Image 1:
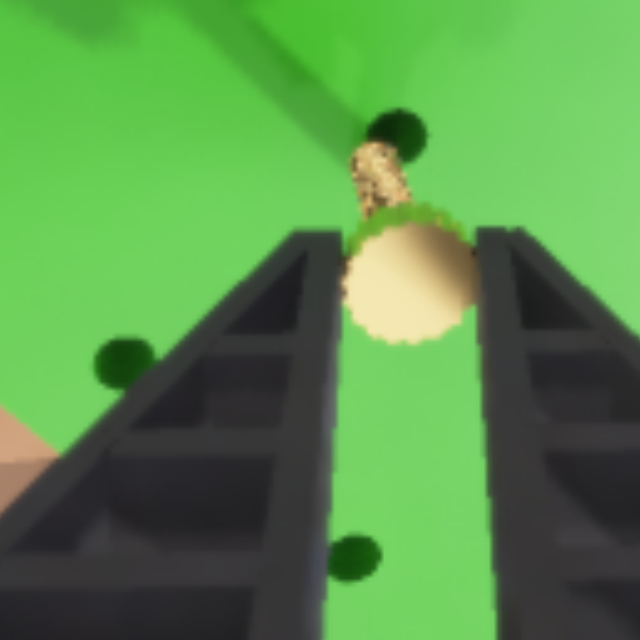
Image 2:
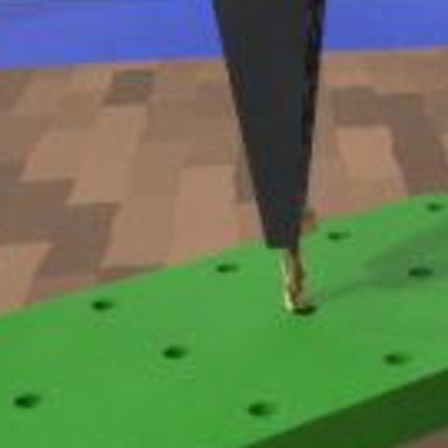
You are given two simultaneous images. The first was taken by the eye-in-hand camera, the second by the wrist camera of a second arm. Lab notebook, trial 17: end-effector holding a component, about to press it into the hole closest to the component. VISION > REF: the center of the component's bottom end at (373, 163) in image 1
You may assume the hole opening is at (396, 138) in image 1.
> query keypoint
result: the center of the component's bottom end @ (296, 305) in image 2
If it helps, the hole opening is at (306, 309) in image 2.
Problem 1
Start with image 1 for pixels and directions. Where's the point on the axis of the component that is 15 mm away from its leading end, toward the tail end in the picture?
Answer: (405, 260)
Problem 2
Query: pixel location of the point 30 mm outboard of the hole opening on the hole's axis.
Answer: (476, 353)
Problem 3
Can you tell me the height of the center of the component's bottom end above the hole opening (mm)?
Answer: 0.1 mm
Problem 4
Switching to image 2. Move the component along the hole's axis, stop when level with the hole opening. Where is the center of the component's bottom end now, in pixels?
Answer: (296, 306)
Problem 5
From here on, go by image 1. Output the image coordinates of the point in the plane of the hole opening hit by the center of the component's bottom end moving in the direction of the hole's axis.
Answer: (373, 162)
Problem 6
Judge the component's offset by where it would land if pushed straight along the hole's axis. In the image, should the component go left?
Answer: No
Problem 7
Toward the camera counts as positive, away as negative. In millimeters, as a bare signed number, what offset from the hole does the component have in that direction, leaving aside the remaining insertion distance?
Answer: -1.3
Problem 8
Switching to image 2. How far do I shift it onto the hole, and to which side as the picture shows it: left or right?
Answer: 1.8 mm to the right
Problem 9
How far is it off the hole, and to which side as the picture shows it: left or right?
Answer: 1.8 mm to the left
